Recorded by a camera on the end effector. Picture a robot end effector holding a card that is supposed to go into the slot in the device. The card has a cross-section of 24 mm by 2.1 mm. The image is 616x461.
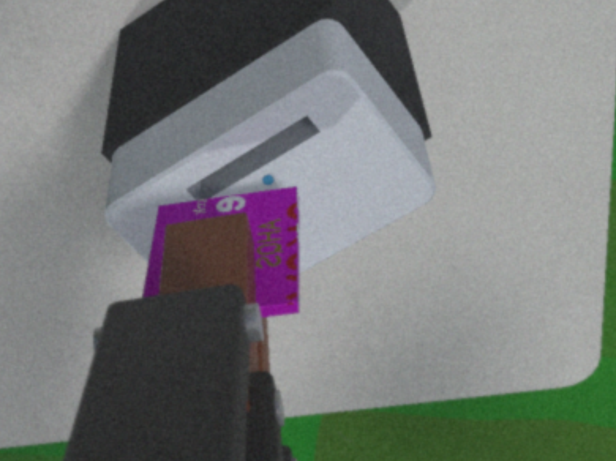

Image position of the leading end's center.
[228, 200]
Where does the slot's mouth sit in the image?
[251, 161]
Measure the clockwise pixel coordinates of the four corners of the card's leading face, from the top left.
[158, 204], [296, 185], [298, 195], [161, 214]
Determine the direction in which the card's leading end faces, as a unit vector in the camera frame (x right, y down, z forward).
[0.03, -0.53, 0.84]
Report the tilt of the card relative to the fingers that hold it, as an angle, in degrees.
5
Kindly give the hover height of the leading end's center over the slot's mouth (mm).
7.6
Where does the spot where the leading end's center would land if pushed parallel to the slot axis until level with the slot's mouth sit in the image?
[228, 174]
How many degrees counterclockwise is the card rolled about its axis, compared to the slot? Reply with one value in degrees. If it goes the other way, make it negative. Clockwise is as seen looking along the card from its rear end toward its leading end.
-25
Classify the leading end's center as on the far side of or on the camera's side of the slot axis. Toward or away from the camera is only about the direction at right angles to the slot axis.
far side
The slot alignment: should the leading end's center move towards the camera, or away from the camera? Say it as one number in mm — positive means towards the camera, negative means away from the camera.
2.8
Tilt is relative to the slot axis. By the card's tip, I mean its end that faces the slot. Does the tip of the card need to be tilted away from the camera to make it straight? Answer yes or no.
no
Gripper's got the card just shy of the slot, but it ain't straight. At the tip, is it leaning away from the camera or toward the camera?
Away
